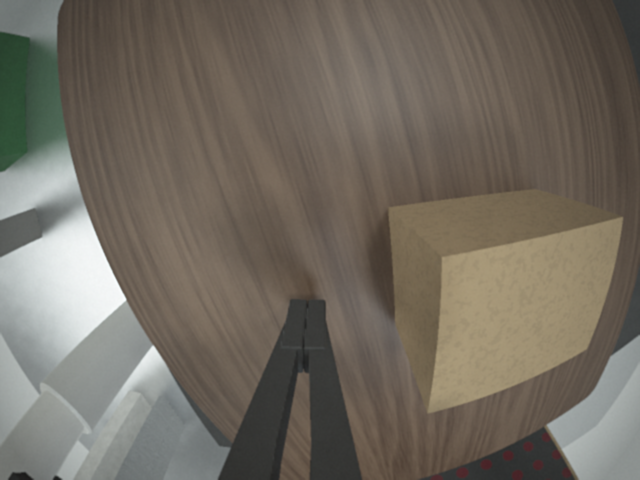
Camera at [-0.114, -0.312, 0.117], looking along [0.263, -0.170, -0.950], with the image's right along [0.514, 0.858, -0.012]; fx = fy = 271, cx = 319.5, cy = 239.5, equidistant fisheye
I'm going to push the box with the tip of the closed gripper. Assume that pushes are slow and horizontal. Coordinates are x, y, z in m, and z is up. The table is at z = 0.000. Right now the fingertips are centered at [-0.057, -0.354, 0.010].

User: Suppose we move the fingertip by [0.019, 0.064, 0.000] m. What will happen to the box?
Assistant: It slides along with almost no turn.

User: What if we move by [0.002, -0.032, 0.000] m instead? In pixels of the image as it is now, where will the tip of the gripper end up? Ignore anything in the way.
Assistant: [256, 338]

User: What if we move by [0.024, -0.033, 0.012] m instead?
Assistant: [277, 382]

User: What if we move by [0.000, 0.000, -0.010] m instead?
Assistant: [309, 300]
